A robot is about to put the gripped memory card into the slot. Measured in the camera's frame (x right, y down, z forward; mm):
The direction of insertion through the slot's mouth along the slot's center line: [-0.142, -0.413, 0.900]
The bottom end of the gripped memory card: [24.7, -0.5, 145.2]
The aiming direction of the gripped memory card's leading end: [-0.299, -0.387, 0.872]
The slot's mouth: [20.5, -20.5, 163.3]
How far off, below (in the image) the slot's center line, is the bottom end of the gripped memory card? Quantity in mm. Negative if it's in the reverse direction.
11
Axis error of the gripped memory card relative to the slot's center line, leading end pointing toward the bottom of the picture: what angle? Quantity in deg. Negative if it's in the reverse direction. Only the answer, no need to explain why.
1
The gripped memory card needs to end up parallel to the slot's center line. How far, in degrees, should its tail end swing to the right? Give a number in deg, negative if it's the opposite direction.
-9
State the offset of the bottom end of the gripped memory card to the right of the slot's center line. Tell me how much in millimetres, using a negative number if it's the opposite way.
1
